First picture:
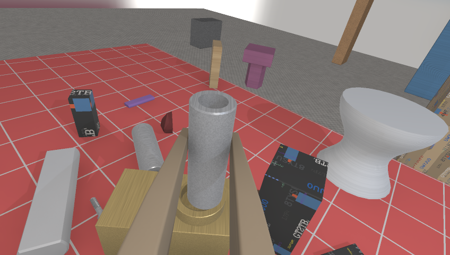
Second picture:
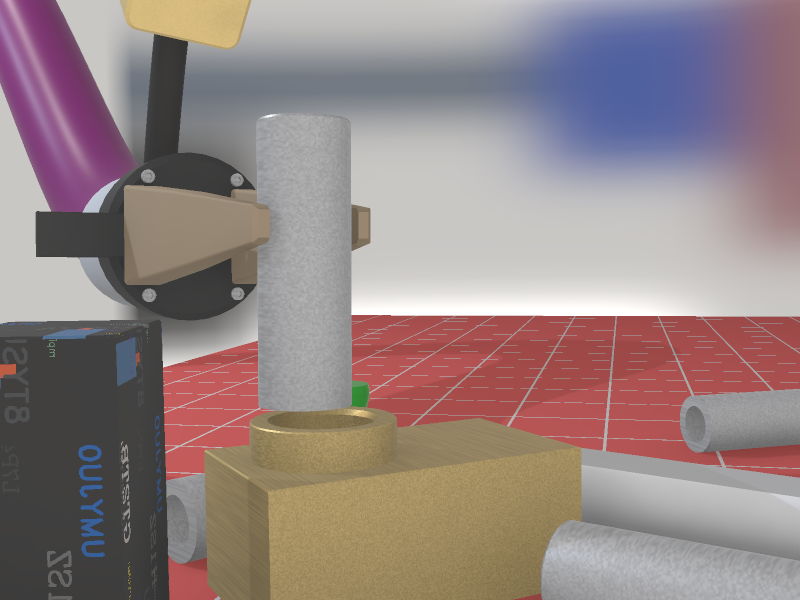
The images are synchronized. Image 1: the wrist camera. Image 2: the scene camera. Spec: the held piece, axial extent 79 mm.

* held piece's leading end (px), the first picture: (204, 194)
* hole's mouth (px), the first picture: (199, 193)
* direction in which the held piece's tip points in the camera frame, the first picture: [-0.11, 0.81, 0.58]
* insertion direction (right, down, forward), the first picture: [-0.13, 0.82, 0.56]
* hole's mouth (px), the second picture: (323, 418)
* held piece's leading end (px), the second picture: (305, 404)
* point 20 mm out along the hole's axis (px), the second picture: (322, 346)
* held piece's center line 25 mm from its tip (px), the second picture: (305, 314)
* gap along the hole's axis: 3.8 mm
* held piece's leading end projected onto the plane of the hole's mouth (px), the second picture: (305, 417)
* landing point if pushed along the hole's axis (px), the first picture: (204, 197)

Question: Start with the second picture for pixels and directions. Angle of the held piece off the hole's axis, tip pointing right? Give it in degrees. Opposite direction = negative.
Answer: -1

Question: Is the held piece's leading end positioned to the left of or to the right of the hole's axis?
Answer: left

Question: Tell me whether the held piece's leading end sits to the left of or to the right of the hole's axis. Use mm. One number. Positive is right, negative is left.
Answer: -4.9

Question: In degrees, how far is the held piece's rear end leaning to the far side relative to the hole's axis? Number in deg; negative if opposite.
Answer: 1

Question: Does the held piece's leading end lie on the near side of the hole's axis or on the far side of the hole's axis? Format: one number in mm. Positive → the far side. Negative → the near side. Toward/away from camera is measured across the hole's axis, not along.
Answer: 1.6

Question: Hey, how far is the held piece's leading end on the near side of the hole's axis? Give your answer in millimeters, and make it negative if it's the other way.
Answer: -1.6

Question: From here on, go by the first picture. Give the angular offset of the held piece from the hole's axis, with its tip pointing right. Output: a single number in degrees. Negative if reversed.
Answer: 1
